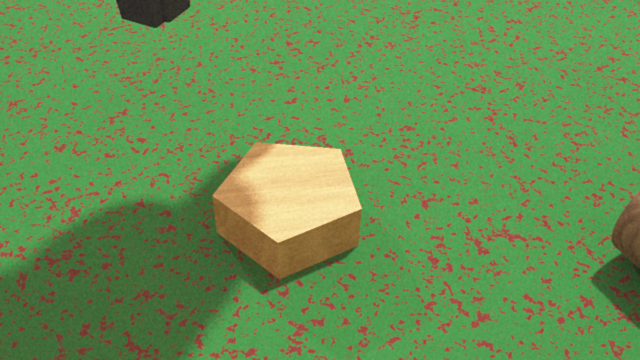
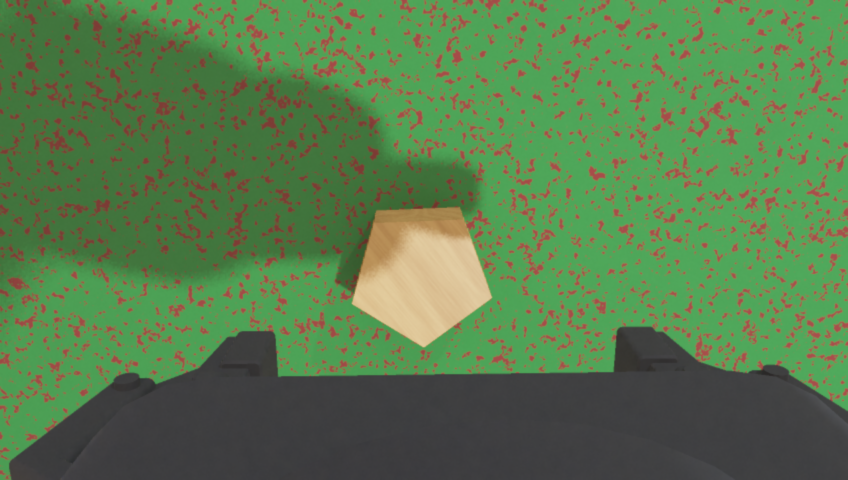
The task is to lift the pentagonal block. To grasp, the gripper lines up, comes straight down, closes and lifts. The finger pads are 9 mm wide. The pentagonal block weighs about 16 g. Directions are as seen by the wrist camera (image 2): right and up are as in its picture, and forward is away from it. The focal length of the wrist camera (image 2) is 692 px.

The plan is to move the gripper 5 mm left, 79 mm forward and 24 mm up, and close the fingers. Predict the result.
It's held firmly, and lifts cleanly.

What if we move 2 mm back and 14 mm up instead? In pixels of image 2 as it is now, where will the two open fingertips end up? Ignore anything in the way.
[275, 294] and [616, 290]
